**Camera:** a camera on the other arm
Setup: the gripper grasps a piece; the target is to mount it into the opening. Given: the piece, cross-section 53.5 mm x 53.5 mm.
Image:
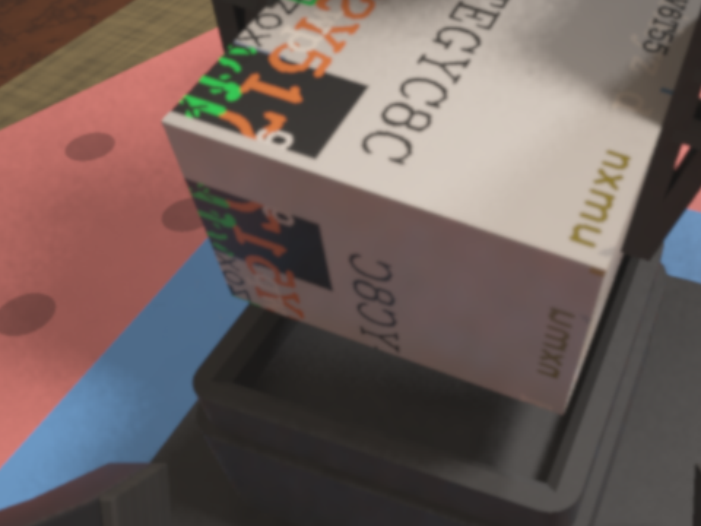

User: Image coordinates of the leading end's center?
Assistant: (460, 228)

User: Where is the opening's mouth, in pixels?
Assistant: (448, 302)

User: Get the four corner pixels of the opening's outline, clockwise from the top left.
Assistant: (376, 176), (635, 241), (547, 477), (228, 375)

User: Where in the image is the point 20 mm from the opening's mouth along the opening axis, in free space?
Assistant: (441, 215)

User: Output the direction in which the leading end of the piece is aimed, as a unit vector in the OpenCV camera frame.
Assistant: [-0.08, 0.52, 0.85]

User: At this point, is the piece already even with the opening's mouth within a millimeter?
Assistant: no

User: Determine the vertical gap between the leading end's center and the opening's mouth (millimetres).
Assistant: 13 mm

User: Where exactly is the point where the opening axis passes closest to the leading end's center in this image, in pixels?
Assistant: (443, 246)

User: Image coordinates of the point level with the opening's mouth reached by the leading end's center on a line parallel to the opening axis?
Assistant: (463, 284)

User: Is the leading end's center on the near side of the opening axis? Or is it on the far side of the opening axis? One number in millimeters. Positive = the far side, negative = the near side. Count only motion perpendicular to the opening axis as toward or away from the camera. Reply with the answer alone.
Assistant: 4

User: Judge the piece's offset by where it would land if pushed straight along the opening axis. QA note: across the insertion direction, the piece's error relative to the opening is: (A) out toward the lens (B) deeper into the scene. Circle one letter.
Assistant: B

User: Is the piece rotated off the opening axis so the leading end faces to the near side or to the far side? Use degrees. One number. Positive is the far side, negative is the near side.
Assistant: 7

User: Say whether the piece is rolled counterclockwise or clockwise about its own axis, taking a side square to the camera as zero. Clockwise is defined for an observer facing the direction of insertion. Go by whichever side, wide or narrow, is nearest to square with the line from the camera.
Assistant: clockwise

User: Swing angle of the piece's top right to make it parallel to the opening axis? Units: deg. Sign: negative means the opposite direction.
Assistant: -3

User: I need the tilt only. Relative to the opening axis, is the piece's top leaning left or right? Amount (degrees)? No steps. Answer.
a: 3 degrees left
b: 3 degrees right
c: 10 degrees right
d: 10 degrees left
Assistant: b

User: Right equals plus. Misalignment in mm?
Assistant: 3 mm

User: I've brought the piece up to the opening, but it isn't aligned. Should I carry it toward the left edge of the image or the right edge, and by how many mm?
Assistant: The left edge, 3 mm
